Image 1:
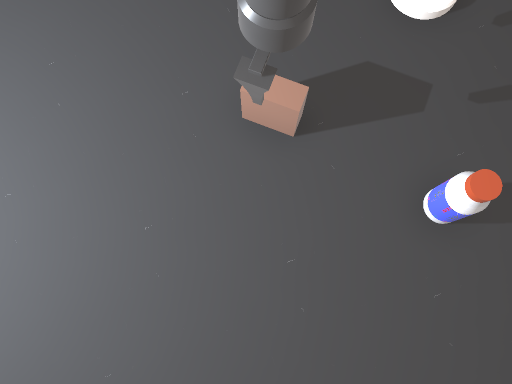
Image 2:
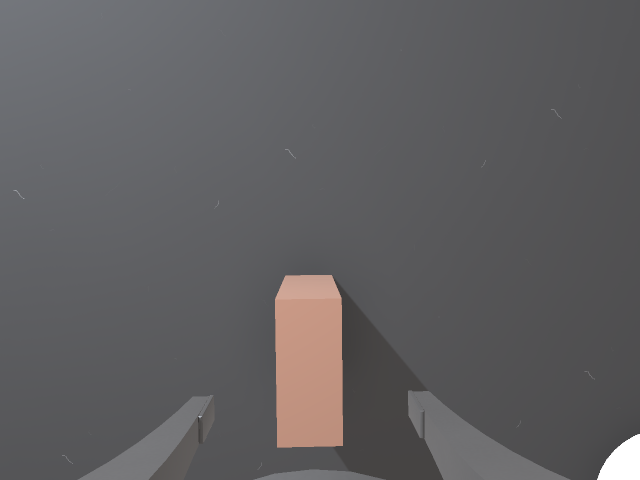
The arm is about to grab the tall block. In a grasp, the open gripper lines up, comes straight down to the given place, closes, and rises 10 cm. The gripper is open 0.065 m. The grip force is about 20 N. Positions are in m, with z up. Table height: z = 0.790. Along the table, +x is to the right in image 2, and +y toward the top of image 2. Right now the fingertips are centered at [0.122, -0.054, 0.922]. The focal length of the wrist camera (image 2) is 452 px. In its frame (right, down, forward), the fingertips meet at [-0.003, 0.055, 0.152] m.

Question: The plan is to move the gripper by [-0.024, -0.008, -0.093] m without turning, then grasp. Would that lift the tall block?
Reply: No
